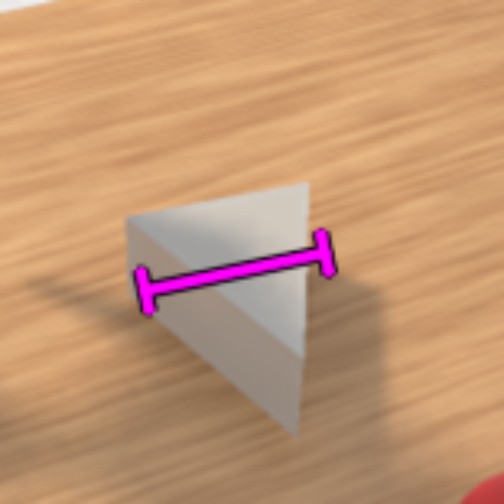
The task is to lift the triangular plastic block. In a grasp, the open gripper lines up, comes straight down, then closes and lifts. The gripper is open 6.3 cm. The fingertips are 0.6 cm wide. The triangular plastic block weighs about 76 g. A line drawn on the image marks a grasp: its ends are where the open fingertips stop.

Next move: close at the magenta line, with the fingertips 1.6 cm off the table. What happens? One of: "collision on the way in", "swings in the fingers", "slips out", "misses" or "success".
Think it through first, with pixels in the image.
Open fingertips: [145, 290] and [324, 252]
Way in: clear.
The fingers overlap it by 1.8 cm from their tips.
Width at the pads: 5.3 cm
Once gripped, the pads press on it about 20° from head-on.
Weight: about 76 g
Center of mass: [242, 287], 0.9 cm horizontally from the middle of where it's gripped
The pads can hold that.
Answer: success
